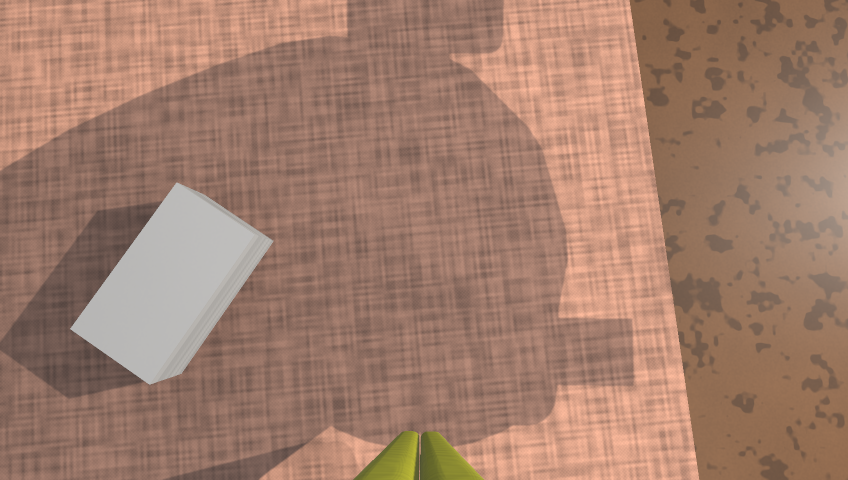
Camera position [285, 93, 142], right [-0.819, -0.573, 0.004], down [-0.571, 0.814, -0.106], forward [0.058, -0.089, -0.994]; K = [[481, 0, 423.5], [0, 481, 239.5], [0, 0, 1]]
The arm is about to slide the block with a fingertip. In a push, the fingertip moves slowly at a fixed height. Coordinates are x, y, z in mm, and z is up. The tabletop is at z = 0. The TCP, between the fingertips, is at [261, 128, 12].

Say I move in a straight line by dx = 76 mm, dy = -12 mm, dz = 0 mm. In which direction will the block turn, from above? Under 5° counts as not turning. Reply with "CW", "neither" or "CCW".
CCW

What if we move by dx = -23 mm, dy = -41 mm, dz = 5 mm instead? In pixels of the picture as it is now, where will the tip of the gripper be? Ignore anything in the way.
[586, 380]

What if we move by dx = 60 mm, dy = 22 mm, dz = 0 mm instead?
[183, 392]

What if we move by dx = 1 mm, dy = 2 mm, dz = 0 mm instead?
[413, 461]

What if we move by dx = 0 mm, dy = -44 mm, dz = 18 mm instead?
[528, 318]
